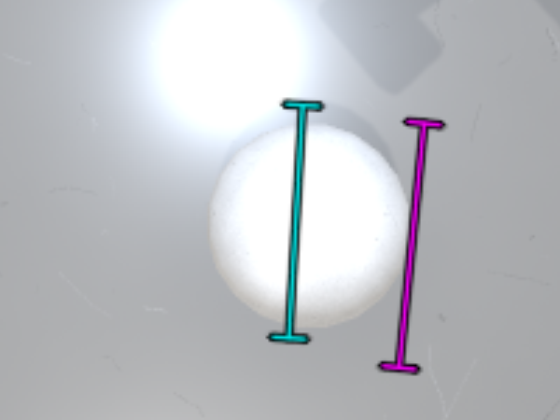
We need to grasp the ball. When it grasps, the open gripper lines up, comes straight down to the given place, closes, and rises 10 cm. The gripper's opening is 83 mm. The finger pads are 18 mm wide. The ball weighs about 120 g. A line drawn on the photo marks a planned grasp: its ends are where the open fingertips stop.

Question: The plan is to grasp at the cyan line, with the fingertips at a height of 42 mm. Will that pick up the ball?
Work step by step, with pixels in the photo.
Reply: Open fingertips: (288, 338) and (302, 105)
Way in: clear.
The fingers overlap it by 31 mm from their tips.
Width at the pads: 70 mm
Once gripped, the pads press on it about 10° from head-on.
Weight: about 120 g
Center of mass: (307, 223), 5 mm horizontally from the middle of where it's gripped
The pads can hold that.
Answer: Yes.
